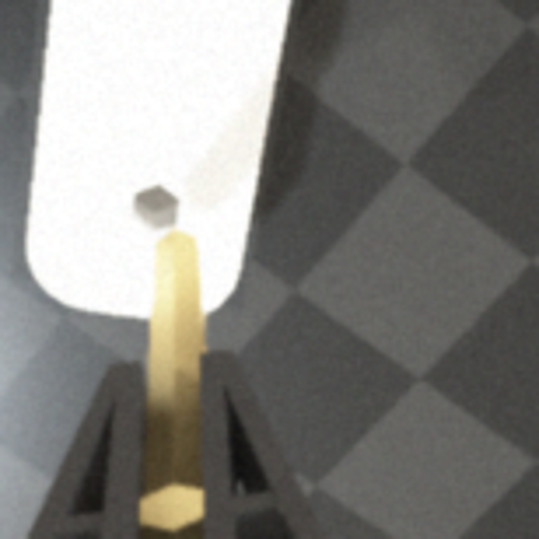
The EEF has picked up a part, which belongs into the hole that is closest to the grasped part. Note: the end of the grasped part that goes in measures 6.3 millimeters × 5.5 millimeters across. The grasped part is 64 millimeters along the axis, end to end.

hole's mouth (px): x=155, y=208
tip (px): x=177, y=249
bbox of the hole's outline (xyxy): [129, 183, 181, 233]
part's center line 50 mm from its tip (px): x=178, y=469
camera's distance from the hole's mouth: 16.6 cm
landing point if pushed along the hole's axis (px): x=178, y=227
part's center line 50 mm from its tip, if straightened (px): x=168, y=471

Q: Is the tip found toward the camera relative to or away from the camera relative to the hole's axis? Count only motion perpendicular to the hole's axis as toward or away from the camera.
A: away

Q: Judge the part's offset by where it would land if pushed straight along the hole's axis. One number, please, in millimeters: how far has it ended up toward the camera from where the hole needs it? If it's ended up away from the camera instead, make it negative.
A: -2.4 mm

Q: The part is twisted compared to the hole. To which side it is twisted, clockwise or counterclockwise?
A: Counterclockwise

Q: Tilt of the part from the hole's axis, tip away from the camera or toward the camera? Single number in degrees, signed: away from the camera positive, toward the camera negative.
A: 0.3

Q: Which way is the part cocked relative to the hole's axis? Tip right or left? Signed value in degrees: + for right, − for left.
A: -1.1
